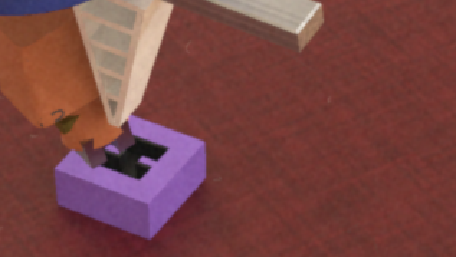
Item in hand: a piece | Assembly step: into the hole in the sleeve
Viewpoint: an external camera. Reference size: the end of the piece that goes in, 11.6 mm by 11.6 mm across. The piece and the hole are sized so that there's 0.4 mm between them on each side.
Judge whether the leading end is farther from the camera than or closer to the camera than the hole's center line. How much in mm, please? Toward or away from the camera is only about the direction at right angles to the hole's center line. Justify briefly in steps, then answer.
Leading end at (101, 144), hole at (130, 155)
Gap along the axis ≈ 11.3 mm
Pushed straight in, it lands at (103, 182)
Its miss has a component of 25.3 px closer to the camera
Scale that way ≈ 2.82 px/mm
Offset = 25.3 / 2.82 = 9.0 mm
Answer: 9.0 mm closer

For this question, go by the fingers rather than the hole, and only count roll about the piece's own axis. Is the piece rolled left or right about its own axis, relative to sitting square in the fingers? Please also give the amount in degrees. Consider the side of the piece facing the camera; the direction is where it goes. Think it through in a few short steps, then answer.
Across its leading end, its midline runs from (80, 156) to (121, 131)
Square in the fingers, that would run from (87, 160) to (114, 127)
So it's rolled about 24° left
Answer: 24° left

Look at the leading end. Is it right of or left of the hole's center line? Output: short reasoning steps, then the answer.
Leading end at (101, 144), hole at (130, 155)
Gap along the axis ≈ 11.3 mm
Pushed straight in, it lands at (103, 182)
Its miss has a component of 28.1 px left
Scale that way ≈ 4.38 px/mm
Offset = 28.1 / 4.38 = 6.4 mm
Answer: left

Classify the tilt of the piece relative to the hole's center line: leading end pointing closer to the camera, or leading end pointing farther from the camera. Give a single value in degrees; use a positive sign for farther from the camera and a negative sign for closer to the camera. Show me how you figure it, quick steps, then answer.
If it were straight, the piece would be seen about 50° from end-on
It's seen about 47° from end-on
Its upper end leans 50 - 47 = 3° closer to the camera, so its leading end points farther from the camera
Answer: 3

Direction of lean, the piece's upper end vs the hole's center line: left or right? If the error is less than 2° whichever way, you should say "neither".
left

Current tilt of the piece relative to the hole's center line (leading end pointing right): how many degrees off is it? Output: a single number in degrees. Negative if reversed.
12

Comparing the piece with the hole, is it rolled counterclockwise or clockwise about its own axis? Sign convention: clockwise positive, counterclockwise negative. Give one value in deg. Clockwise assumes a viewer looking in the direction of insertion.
27

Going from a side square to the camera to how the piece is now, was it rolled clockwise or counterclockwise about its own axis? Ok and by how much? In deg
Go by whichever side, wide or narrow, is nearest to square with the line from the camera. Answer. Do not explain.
17° counterclockwise
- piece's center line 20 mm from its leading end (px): (77, 80)
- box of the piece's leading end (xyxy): [71, 119, 131, 169]
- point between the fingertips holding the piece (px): (76, 93)
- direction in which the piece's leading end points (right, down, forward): [0.16, 0.66, 0.73]
